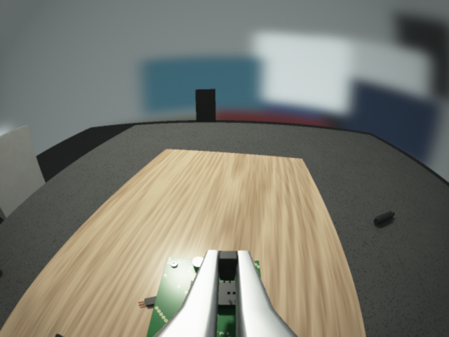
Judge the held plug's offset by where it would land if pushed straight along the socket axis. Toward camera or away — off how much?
1 mm away from the camera.

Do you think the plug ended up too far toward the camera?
No

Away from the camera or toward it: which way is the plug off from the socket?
away

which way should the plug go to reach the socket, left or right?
right

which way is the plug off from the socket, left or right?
left

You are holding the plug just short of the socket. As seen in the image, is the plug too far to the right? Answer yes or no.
No

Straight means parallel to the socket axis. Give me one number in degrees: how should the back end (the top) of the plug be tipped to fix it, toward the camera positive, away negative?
-4°

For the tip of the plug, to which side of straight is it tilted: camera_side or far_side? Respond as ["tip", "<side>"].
["tip", "far_side"]

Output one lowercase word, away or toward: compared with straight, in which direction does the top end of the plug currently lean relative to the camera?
toward
